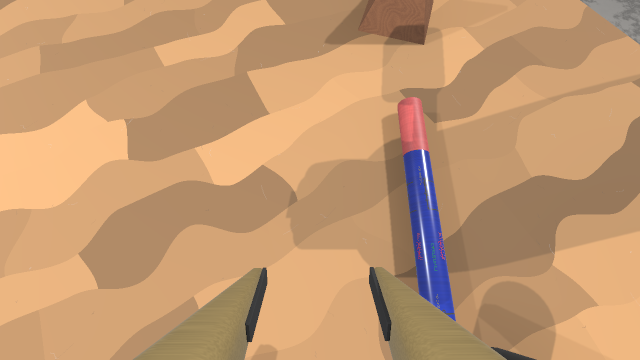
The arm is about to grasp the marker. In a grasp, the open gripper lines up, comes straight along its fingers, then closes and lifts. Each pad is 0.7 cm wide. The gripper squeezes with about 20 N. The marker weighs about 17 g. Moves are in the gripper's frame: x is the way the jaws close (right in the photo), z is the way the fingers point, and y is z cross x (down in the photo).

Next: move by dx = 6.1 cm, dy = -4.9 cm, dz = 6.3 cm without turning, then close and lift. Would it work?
No.
